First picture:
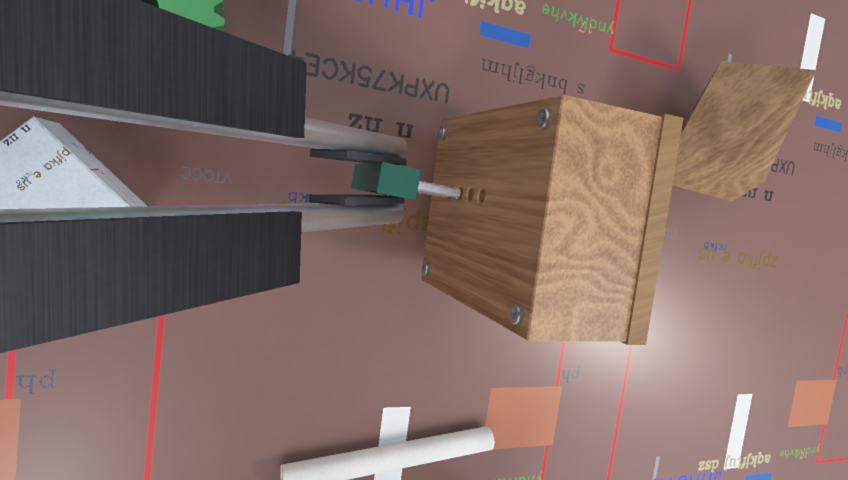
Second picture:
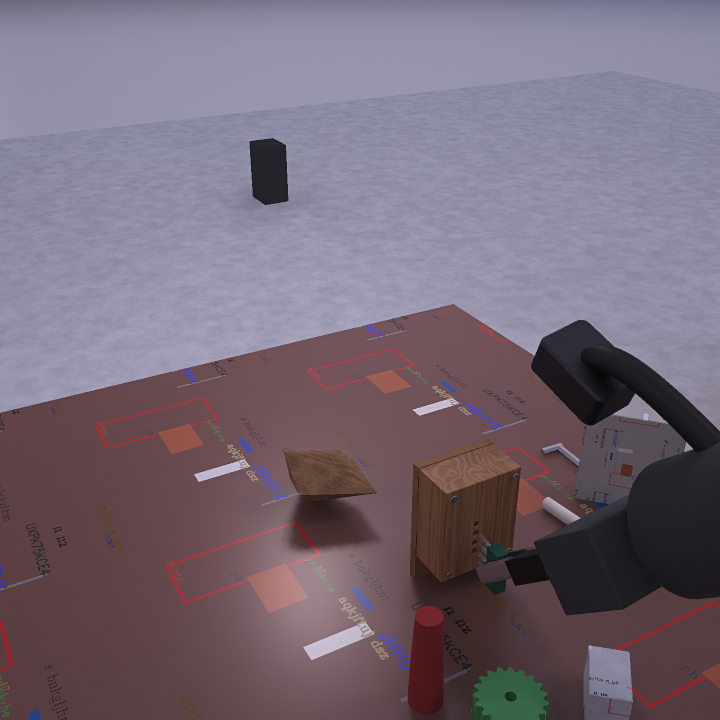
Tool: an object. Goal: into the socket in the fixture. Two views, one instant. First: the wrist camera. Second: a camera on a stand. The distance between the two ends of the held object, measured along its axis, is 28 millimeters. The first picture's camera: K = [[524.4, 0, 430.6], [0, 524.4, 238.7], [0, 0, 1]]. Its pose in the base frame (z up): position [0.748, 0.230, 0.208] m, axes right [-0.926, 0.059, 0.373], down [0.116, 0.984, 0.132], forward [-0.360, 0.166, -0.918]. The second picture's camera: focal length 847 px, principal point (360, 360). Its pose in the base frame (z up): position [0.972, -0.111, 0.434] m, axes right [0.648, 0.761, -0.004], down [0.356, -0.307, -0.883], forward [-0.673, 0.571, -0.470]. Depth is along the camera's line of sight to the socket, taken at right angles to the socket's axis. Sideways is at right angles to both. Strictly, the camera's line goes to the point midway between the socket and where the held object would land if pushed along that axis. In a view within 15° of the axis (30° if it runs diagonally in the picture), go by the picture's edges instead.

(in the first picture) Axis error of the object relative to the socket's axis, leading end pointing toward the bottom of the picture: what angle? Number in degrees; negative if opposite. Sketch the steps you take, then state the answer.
Leading end at (443, 192)
20 mm back along its center line: (387, 181)
If it were straight, that would be at (387, 185)
The difference has a component of 4.1 px toward the top of the picture
At about 3.1 px/mm, that's 4.1 / 3.1 = 1.3 mm
Its back end leans asin(1.3 / 20) = 4° that way, so its leading end points toward the bottom of the picture
Final answer: 4
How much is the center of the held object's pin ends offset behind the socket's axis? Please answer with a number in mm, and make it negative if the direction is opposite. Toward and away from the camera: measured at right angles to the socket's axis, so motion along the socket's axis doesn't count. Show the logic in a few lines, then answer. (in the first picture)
The first picture: leading end at (443, 192), socket at (464, 193)
The second picture: leading end at (479, 549), socket at (475, 538)
Let g be the gap along the axis, d the offset away from the first picture's camera, and s the offset downward in the first picture
s ≈ 0.3 mm
In the first picture it looks 7.2 mm out along the axis: 0.9 g + 0.43 d = 7.2
In the second picture it looks 4.0 mm across the axis (down is positive): 0.61 d - 0.8 s = 4.0
Solving: g = 4.7 mm, d = 7.0 mm
Final answer: 7.0
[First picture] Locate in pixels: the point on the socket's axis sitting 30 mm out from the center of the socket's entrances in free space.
(377, 182)
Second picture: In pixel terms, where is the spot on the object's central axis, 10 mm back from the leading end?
(486, 558)
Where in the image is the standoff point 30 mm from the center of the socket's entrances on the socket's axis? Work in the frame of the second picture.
(502, 563)
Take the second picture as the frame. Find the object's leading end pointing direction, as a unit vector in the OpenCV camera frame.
[-0.43, -0.43, 0.80]
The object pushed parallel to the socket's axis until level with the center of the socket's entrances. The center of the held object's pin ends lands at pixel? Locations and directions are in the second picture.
(475, 545)
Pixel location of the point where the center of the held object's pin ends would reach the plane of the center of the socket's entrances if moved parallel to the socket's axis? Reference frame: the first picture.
(455, 193)
